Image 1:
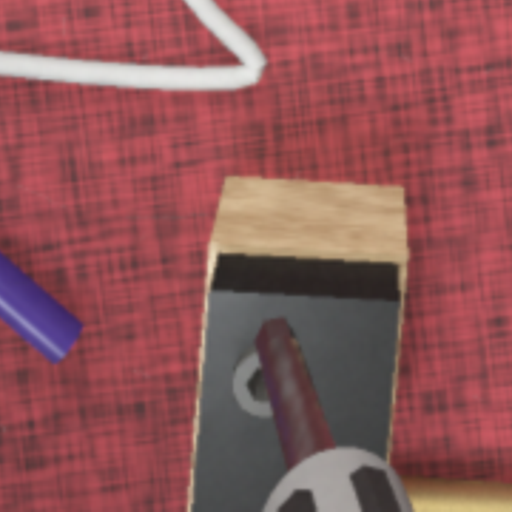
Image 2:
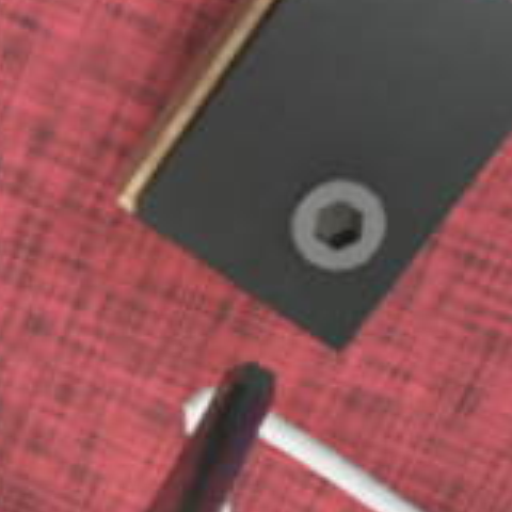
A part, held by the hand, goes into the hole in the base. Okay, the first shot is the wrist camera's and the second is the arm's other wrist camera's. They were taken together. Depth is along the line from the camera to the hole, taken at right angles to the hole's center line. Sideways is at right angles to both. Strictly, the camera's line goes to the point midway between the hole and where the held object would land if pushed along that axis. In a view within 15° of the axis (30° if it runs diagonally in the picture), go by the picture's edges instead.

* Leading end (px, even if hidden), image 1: [274, 336]
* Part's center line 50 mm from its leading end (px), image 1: [316, 476]
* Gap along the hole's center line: 20.8 mm

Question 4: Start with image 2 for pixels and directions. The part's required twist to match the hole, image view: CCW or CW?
CW

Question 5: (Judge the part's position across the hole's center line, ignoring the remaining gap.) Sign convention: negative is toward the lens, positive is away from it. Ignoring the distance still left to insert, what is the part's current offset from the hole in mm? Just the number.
12.0

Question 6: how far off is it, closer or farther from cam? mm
farther, 12.0 mm
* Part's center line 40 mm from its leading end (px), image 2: [187, 506]
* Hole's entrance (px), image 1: [265, 385]

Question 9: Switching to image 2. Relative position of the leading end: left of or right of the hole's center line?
Left

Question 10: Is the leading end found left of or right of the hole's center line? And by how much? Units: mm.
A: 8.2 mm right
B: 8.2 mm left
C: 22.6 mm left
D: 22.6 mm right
C
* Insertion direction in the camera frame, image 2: [0.05, -0.24, 0.97]
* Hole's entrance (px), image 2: [339, 225]
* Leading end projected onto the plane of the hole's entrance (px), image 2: [241, 340]
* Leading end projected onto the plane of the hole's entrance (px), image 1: [282, 274]
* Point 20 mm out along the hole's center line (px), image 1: [257, 454]
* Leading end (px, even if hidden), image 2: [251, 383]
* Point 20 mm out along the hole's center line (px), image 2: [359, 255]
